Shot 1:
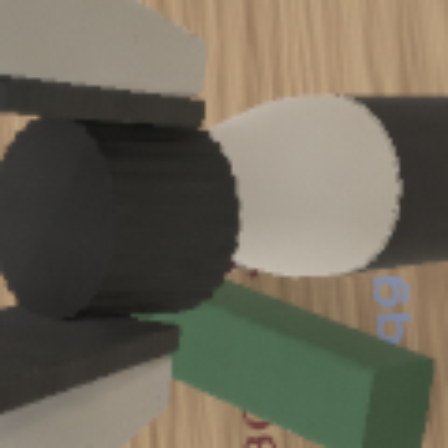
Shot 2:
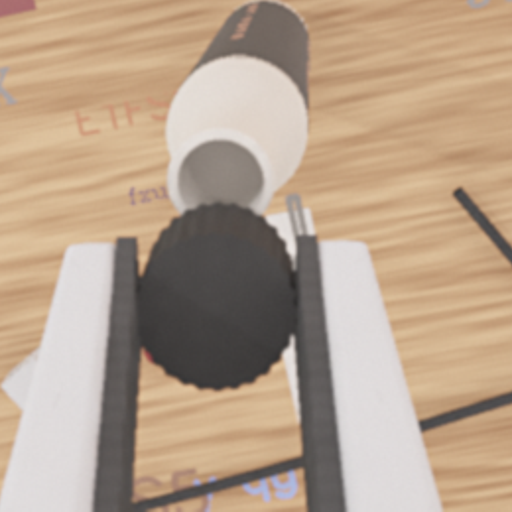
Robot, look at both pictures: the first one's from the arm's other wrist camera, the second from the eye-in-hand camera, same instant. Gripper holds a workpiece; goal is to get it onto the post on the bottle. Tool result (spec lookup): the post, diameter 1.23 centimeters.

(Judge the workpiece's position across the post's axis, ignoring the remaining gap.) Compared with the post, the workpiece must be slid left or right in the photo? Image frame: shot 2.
Left
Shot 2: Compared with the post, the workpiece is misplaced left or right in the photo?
Right
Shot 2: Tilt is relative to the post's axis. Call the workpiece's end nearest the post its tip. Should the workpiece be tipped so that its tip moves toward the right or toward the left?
Its tip should move toward the right.
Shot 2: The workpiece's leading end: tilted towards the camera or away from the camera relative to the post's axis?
away
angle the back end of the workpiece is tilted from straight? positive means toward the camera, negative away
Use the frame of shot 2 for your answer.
+2°
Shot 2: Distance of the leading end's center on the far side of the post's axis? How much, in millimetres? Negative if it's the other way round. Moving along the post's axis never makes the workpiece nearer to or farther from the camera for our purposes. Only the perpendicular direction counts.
+10.4
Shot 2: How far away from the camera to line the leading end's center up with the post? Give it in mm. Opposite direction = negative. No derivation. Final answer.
-10.4
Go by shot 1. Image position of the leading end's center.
[174, 215]
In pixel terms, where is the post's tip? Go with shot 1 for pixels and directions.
[100, 199]
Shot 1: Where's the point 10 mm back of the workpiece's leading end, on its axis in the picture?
[84, 216]
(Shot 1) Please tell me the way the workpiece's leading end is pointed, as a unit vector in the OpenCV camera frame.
[0.69, 0.01, 0.73]
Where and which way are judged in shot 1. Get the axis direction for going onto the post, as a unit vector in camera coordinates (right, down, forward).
[0.67, -0.03, 0.74]
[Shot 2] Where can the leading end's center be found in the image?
[220, 274]
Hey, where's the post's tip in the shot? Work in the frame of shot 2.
[220, 181]
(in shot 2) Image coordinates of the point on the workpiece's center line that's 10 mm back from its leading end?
[216, 302]
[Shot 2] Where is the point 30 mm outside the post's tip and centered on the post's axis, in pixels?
[193, 265]
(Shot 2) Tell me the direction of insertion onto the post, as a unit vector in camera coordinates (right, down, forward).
[0.07, -0.14, 0.99]
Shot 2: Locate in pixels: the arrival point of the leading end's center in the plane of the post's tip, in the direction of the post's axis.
[220, 272]
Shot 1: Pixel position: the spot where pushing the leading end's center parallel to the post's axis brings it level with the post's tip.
[179, 215]
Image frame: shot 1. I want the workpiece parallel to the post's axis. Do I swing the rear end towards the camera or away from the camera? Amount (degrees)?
towards, 1°
